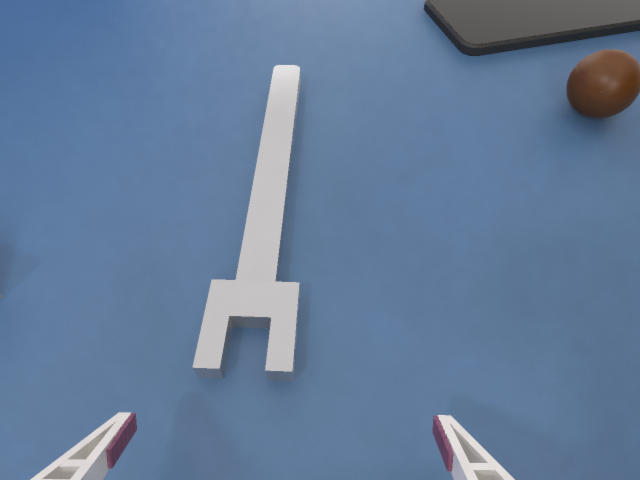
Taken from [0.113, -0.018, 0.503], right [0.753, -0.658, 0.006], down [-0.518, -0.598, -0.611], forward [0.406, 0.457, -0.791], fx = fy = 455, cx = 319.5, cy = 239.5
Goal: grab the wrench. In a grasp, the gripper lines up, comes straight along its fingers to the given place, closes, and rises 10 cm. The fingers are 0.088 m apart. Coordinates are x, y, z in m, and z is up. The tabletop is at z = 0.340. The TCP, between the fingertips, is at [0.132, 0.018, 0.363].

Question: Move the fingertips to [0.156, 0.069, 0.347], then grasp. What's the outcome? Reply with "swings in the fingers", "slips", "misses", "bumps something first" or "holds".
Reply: holds
